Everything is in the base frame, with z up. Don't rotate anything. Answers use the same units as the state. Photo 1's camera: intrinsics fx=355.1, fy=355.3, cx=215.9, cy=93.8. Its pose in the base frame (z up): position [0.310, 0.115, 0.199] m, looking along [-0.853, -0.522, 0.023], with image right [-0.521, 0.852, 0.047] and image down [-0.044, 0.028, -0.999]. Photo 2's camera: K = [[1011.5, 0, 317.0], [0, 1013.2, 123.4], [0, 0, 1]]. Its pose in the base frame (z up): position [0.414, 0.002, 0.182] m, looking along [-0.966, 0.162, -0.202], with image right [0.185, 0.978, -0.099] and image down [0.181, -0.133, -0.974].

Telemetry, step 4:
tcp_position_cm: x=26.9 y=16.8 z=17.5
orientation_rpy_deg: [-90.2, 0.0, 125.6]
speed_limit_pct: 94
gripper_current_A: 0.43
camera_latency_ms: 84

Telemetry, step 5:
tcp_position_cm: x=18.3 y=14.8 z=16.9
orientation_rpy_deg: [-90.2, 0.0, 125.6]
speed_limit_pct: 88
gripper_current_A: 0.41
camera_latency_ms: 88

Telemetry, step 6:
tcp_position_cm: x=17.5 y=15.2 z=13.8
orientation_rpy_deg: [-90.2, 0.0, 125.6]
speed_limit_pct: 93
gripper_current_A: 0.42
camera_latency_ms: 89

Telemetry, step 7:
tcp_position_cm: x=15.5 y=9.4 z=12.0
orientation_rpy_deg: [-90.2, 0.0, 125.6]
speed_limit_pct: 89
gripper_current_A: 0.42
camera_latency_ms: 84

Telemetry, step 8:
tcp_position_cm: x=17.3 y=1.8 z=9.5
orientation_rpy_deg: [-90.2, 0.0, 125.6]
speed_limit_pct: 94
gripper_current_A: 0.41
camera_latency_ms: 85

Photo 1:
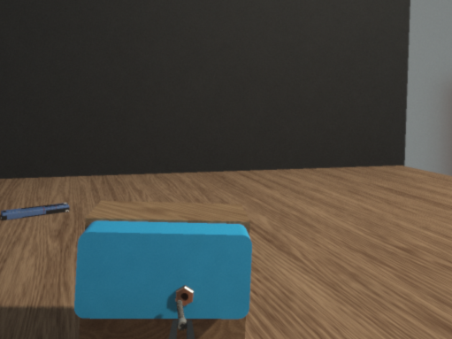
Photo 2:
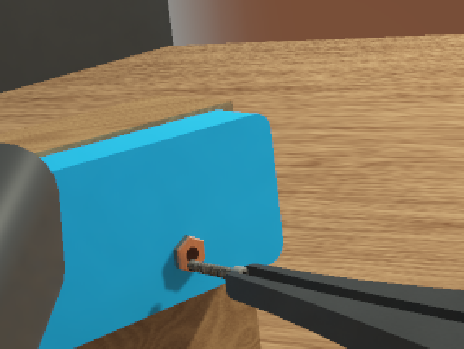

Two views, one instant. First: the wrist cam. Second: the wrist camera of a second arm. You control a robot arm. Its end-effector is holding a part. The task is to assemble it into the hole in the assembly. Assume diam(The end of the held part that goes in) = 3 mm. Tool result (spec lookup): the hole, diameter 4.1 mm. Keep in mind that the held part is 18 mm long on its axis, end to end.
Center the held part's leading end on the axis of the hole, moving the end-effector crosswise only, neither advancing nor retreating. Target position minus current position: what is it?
x=-0.1 y=0.2 z=0.2
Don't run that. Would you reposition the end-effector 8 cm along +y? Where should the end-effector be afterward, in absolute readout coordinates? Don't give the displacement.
x=17.3 y=9.8 z=9.5
